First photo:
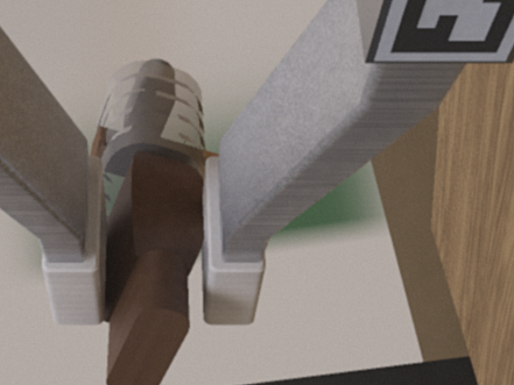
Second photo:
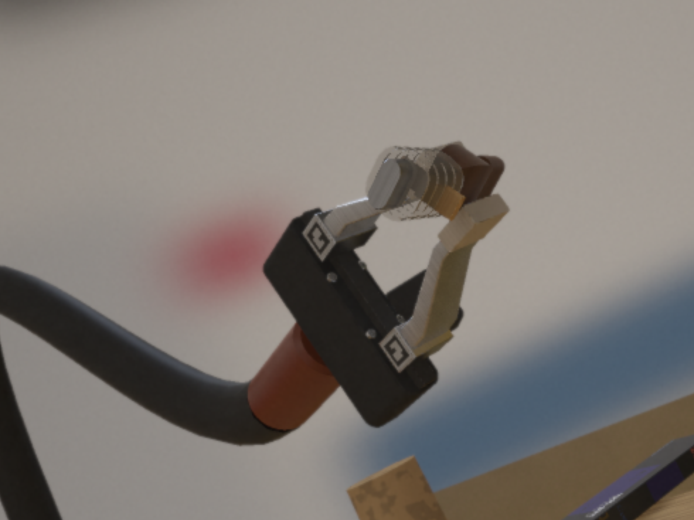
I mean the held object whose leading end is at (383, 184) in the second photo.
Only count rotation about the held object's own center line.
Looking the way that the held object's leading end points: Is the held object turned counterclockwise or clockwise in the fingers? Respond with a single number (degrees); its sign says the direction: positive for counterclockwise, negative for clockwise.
-19
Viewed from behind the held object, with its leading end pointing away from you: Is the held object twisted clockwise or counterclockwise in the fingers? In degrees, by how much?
19° clockwise
